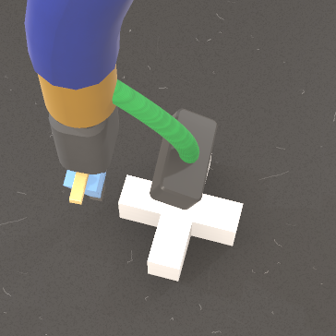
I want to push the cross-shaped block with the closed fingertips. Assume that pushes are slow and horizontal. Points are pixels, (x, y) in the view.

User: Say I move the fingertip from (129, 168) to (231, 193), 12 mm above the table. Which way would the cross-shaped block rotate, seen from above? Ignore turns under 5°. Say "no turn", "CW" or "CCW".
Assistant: CW
